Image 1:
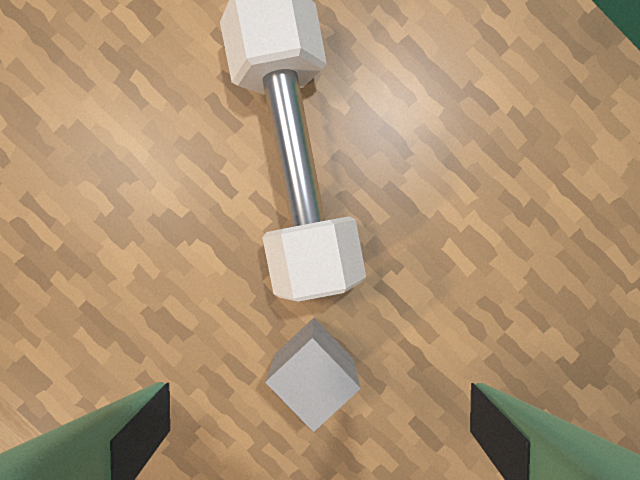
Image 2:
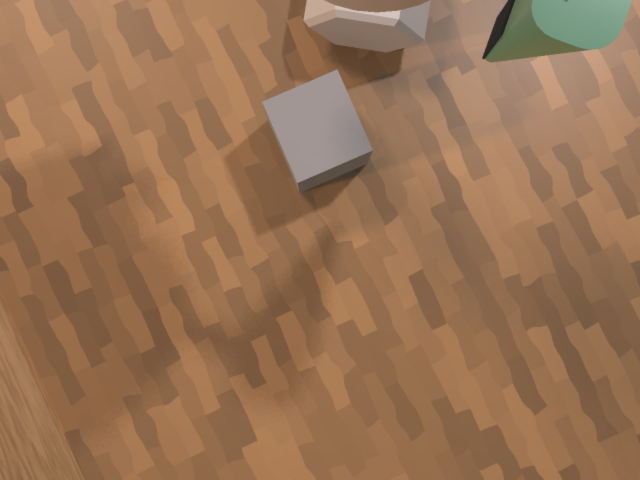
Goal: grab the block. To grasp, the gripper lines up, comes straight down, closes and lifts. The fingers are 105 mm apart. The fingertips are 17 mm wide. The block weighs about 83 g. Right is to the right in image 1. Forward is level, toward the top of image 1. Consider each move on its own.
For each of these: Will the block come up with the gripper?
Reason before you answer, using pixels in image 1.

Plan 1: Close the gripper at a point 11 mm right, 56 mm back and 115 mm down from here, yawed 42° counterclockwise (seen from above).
Open fingertips: (278, 450) and (393, 349)
Their height above the table: 35 mm
Way in: clear.
The fingers overlap it by 15 mm from their tips.
Width at the pads: 41 mm
Once gripped, the pads press on it head-on.
Weight: about 83 g
Center of mass: (313, 369), 20 mm horizontally from the middle of where it's gripped
The pads can hold that.
Answer: Yes

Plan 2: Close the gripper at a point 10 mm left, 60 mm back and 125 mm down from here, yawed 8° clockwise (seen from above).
Open fingertips: (232, 387) and (379, 409)
Their height above the table: 25 mm
Way in: clear.
The fingers overlap it by 25 mm from their tips.
They meet a corner or a slope.
That's too steep for friction to hold.
Answer: No
